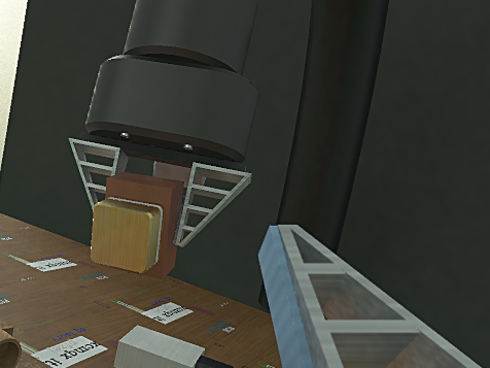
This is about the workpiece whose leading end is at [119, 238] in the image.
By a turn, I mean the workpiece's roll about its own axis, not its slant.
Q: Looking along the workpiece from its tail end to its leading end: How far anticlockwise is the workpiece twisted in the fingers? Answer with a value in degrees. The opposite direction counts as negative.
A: -4
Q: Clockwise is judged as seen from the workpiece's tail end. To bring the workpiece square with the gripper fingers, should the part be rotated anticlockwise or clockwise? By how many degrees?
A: anticlockwise, 4 deg
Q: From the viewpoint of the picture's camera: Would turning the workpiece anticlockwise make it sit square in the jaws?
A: no
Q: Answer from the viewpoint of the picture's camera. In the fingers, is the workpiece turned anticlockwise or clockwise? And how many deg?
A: anticlockwise, 4 deg
